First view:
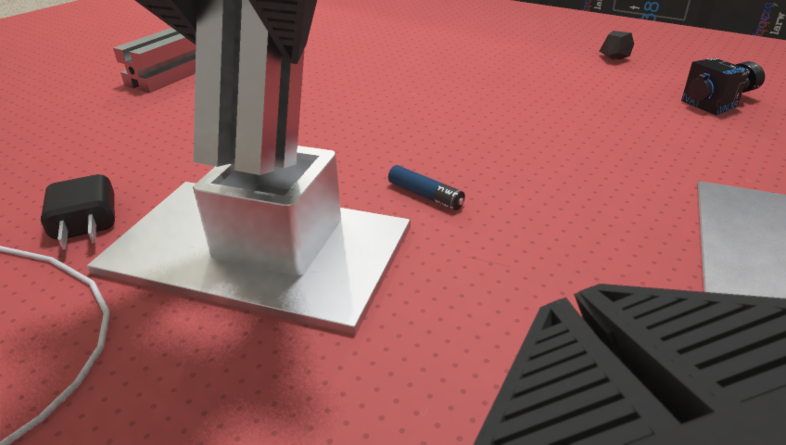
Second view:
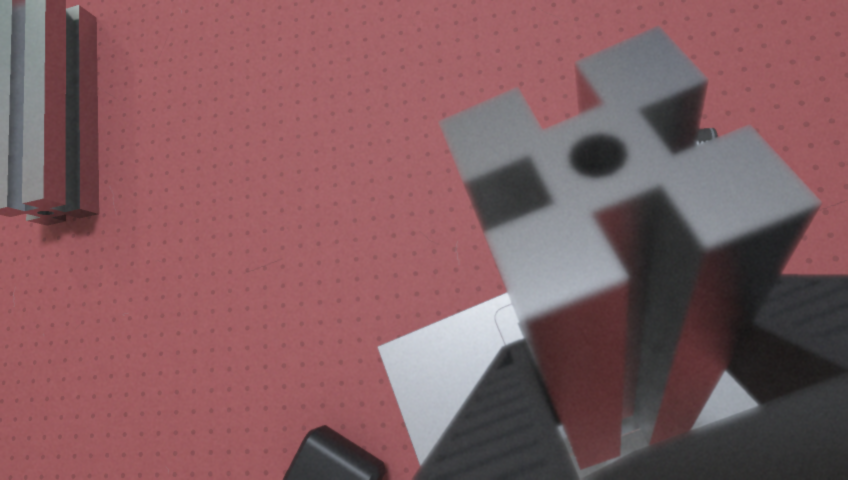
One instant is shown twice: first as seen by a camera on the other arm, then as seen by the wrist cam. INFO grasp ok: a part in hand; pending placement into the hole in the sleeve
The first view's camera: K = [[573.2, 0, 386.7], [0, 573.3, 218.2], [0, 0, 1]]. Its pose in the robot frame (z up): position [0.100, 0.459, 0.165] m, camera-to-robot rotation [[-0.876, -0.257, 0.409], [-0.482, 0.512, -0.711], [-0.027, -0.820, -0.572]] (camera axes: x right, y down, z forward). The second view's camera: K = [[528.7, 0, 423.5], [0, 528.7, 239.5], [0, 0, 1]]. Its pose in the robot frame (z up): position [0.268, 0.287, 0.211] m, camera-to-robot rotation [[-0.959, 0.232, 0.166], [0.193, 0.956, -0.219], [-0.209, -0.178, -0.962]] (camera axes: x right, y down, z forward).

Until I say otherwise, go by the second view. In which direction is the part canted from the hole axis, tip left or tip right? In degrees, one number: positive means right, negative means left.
6
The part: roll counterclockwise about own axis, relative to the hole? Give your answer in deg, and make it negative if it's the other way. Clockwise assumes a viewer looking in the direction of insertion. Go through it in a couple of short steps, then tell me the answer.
Across its tip, its midline runs from [557, 415] to [660, 378]
Matched to the hole, that would run from [558, 416] to [660, 377]
So it's rolled about 1° clockwise
Answer: -1
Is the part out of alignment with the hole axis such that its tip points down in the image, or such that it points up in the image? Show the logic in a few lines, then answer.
Tip at [608, 397]
50 mm back along its center line: [605, 334]
If it were straight, that would be at [642, 425]
The difference has a component of 89.2 px up in the image
At about 5.28 px/mm, that's 89.2 / 5.28 = 16.9 mm
Its rear end leans asin(16.9 / 50) = 20° that way, so its tip points down in the image
Answer: down
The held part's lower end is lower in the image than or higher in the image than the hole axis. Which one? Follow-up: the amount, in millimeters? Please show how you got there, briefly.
Tip at [608, 397], hole at [594, 355]
Gap along the axis ≈ 8.5 mm
Pushed straight in, it lands at [604, 393]
Its miss has a component of 38.6 px down in the image
Scale that way ≈ 3.47 px/mm
Offset = 38.6 / 3.47 = 11.1 mm
Answer: 11.1 mm lower
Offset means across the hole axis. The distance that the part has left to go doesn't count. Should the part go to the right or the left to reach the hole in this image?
The left
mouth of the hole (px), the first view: [267, 168]
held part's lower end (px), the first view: [246, 163]
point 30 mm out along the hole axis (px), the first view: [256, 104]
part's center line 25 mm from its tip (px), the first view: [249, 102]
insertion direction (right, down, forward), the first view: [0.03, 0.82, 0.57]
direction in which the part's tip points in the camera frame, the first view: [-0.11, 0.96, 0.27]
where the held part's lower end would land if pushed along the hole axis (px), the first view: [250, 181]
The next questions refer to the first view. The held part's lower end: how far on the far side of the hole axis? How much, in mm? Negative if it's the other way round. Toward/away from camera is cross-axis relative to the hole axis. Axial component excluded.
-8.2
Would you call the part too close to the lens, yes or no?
Yes
